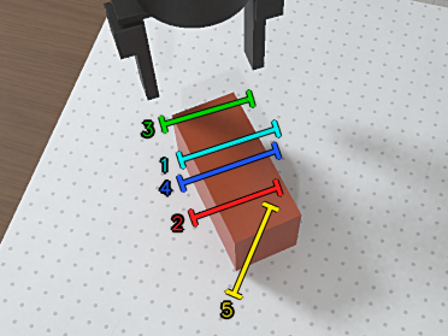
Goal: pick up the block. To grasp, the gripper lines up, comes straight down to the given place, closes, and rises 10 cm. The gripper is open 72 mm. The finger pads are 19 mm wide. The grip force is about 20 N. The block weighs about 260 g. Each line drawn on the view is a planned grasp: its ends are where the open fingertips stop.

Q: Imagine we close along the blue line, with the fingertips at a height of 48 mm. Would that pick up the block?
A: Yes.
